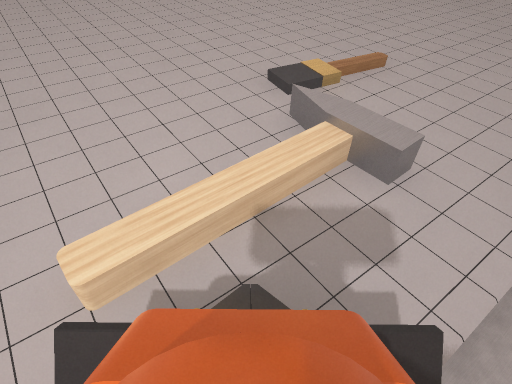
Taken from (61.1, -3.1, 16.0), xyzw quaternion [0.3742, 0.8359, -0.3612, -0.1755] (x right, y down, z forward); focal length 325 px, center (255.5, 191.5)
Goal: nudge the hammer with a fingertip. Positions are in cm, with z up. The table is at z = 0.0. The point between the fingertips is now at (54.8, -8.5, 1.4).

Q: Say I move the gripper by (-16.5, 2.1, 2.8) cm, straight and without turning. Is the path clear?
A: Yes

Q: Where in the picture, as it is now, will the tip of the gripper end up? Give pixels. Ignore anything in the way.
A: (432, 130)

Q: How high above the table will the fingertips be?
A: 4.2 cm
